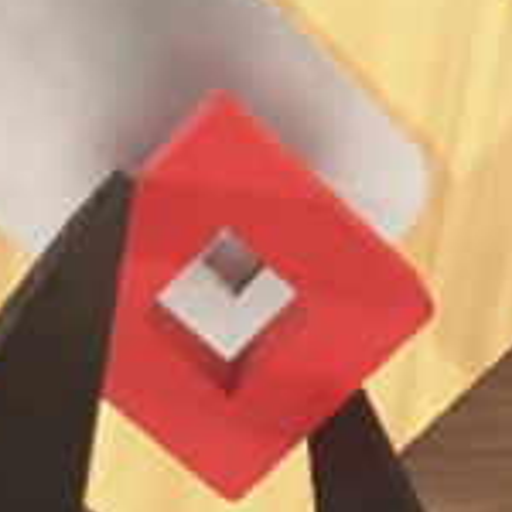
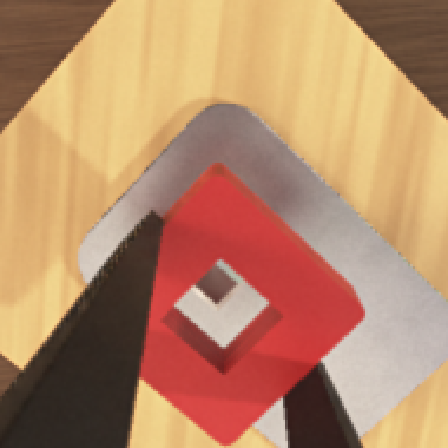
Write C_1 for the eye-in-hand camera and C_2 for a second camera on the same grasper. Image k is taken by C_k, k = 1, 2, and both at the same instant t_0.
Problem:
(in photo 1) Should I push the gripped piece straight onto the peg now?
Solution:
Yes. It's lined up and straight, so push it straight on.
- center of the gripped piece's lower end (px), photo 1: (226, 282)
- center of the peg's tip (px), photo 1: (233, 259)
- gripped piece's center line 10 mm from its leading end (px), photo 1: (227, 307)
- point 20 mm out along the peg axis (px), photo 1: (236, 305)
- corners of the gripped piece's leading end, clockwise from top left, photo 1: (220, 83), (423, 276), (231, 462), (26, 289)
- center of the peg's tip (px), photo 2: (215, 284)
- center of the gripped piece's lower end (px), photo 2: (221, 294)
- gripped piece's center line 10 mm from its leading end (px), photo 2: (222, 312)
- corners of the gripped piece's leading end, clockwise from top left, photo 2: (217, 158), (358, 290), (225, 418), (84, 299)
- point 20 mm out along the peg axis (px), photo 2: (215, 318)
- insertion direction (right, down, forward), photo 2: [-0.03, -0.32, 0.95]
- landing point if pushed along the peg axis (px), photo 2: (221, 281)
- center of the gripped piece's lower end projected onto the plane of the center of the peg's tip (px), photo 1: (225, 263)
